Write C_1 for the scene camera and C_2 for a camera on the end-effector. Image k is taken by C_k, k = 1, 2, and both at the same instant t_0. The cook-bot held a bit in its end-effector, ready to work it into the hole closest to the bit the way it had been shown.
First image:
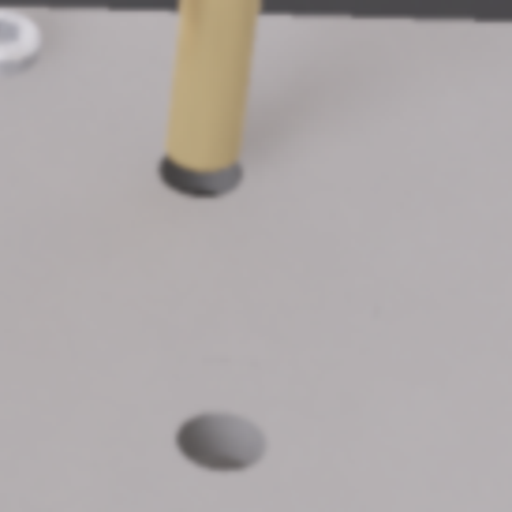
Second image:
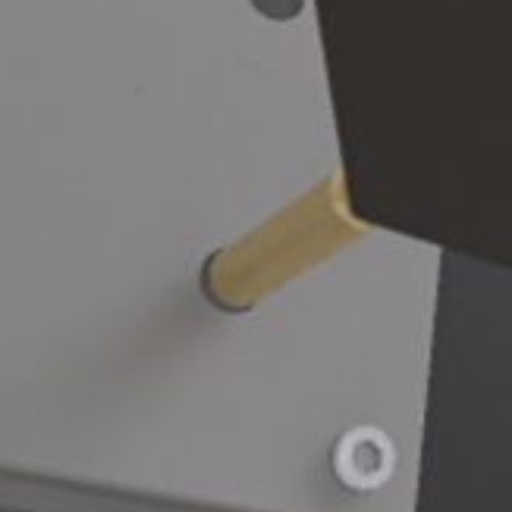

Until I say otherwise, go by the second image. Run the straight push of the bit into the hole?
Yes. It's lined up and straight, so push it straight in.
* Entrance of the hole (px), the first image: [200, 171]
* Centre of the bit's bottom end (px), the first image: [202, 154]
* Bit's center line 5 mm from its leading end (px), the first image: [210, 88]
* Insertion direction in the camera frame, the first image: [-0.03, 0.69, 0.73]
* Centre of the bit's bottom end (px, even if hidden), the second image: [237, 277]
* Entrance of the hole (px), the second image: [231, 280]
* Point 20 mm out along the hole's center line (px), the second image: [331, 208]
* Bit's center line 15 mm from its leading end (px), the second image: [308, 230]
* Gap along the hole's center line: 0.13 cm
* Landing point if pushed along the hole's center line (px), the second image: [231, 282]
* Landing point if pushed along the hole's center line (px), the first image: [200, 170]
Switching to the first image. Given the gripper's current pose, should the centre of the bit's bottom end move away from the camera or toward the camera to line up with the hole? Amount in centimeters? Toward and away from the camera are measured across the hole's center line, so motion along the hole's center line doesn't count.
0.01 cm toward
